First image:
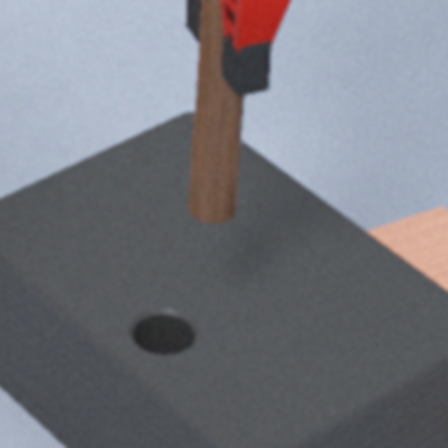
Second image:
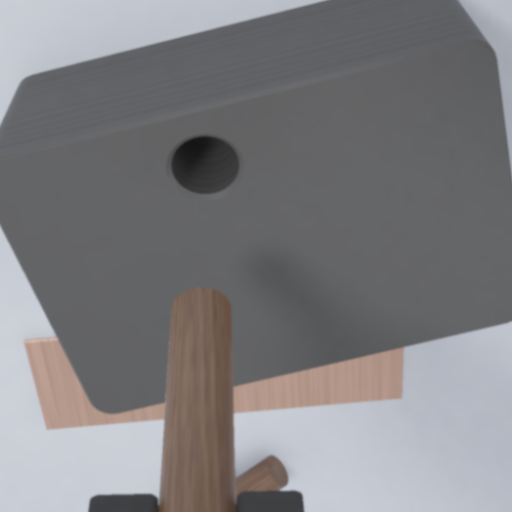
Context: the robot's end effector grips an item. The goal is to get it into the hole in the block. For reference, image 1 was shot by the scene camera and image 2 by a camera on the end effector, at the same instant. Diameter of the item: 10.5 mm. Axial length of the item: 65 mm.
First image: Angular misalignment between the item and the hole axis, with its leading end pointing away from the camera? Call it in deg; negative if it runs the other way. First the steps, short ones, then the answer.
If it were straight, the item would be seen about 52° from end-on
It's seen about 53° from end-on
Its back end leans 53 - 52 = 1° farther from the camera, so its leading end points closer to the camera
=> -1

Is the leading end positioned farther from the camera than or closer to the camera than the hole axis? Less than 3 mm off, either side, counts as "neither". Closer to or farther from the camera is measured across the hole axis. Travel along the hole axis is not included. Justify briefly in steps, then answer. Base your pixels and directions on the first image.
The first image: leading end at (212, 208), hole at (163, 331)
The second image: leading end at (201, 310), hole at (205, 168)
Let g be the gap along the axis, d the offset away from the first image's camera, and s the offset to the right in the first image
s ≈ 9.7 mm
In the first image it looks 26.2 mm out along the axis: 0.76 g + 0.64 d - 0.01 s = 26.2
In the second image it looks -0.2 mm across the axis (right is positive): 0.91 d - 0.41 s = -0.2
Solving: g = 31.1 mm, d = 4.2 mm
=> Farther

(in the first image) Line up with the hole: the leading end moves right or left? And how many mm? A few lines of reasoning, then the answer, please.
Leading end at (212, 208), hole at (163, 331)
Gap along the axis ≈ 30.9 mm
Pushed straight in, it lands at (207, 321)
Its miss has a component of 43.4 px right
Scale that way ≈ 4.5 px/mm
Offset = 43.4 / 4.5 = 9.6 mm
=> Left, 9.6 mm
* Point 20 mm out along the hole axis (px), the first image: (166, 258)
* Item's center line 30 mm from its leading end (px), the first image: (220, 93)
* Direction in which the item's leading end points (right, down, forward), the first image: [-0.04, 0.90, 0.44]
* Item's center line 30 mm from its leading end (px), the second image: (198, 451)
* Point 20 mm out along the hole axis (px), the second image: (204, 225)
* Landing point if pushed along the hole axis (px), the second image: (203, 211)

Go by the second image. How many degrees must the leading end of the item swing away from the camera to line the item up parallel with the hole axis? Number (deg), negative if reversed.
1

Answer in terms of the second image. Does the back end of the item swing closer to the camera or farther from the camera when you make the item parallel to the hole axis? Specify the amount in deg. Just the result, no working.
Closer, 1°
